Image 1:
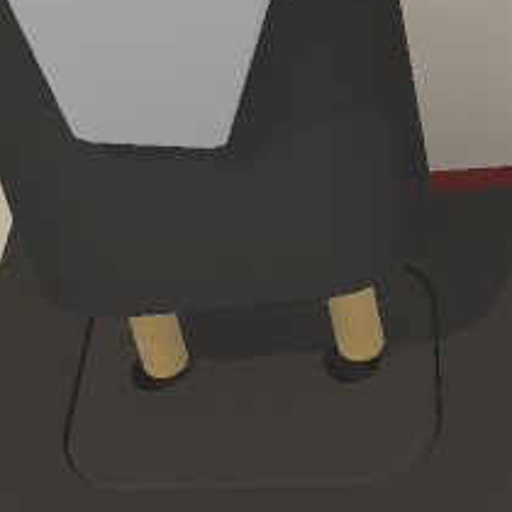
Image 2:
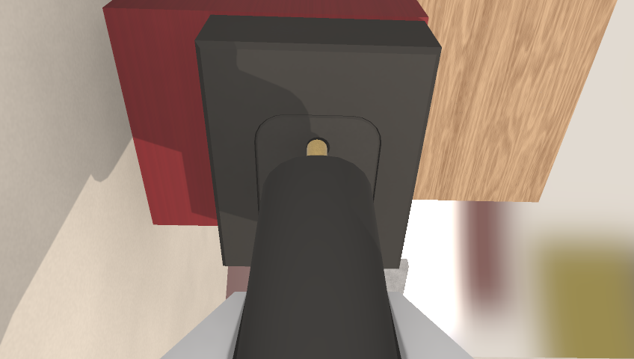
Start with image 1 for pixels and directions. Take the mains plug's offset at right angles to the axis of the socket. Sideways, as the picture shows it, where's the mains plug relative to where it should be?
Too far right
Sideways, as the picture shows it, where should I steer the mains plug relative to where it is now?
Further left
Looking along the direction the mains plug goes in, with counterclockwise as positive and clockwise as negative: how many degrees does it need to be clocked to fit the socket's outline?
-1.8°
